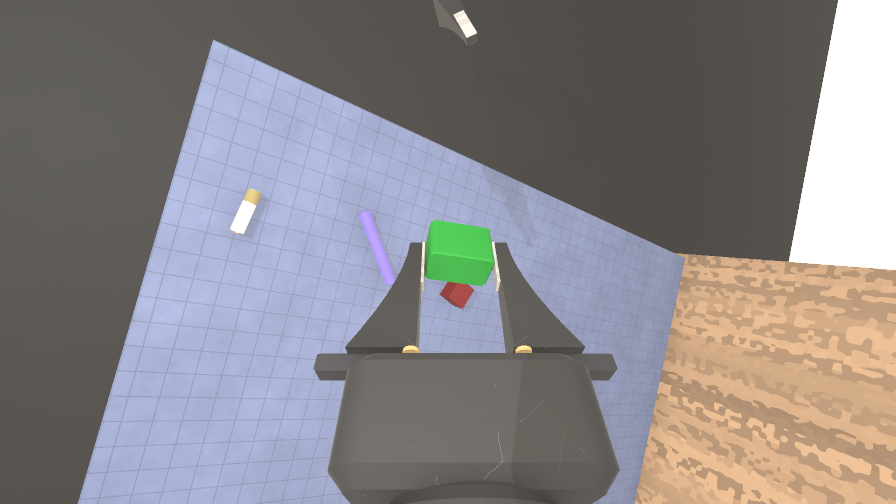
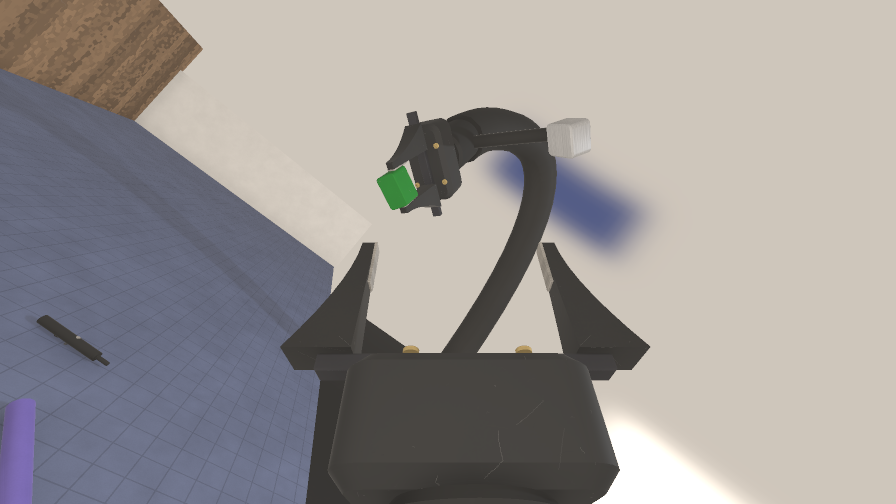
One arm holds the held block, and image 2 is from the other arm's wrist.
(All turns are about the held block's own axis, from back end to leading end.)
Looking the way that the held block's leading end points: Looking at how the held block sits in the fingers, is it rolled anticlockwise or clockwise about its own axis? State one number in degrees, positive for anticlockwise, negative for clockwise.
-12
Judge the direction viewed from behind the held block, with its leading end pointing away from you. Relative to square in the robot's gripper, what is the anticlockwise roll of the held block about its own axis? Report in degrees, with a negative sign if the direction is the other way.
-12
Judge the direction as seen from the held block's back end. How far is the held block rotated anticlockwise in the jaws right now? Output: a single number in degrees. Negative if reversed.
-12
